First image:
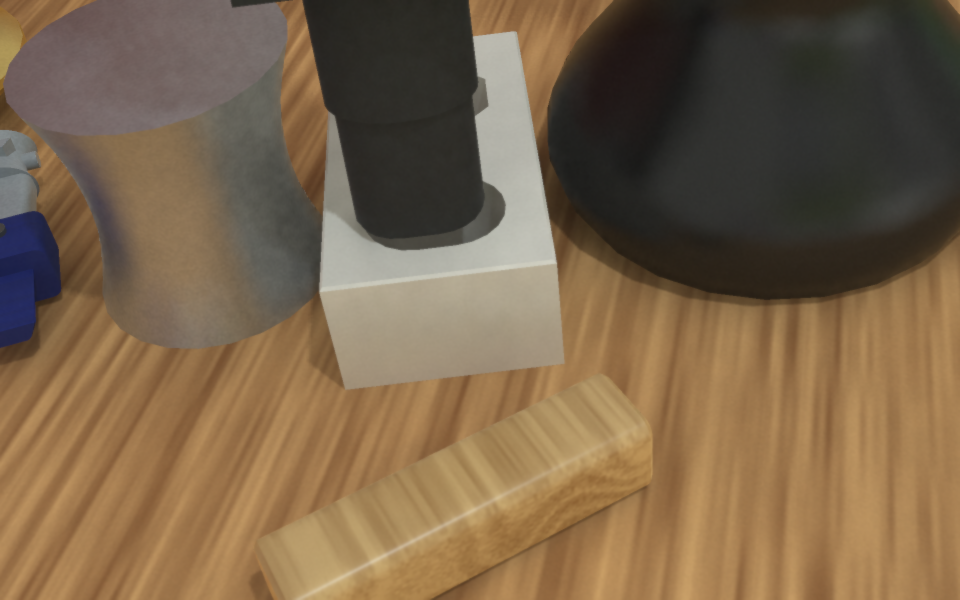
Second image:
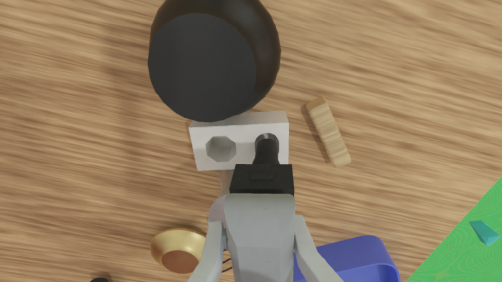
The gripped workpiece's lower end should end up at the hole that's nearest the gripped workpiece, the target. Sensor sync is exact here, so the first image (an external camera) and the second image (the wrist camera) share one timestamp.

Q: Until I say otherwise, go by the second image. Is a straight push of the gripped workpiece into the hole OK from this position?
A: Not yet. Tilt the gripped workpiece's tail end 4.3° right, pivoting on its tip. Move the gripped workpiece 2.7 mm to the near side. Then push it straight in.

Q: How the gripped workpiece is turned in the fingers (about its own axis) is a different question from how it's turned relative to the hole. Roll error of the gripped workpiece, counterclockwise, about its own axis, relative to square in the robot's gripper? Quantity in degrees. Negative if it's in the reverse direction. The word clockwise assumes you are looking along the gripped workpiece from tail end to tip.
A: 0.0
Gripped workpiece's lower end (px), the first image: [420, 210]
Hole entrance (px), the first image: [434, 212]
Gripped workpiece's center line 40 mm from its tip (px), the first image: [389, 22]
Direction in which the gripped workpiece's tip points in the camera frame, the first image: [0.10, 0.77, 0.63]
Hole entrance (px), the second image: [267, 147]
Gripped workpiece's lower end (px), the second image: [267, 150]
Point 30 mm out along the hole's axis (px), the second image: [268, 167]
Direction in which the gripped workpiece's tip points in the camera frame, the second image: [0.08, -0.47, 0.88]
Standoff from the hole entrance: 1.3 mm
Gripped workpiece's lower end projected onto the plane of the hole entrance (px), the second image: [267, 149]
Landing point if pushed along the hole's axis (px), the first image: [421, 215]
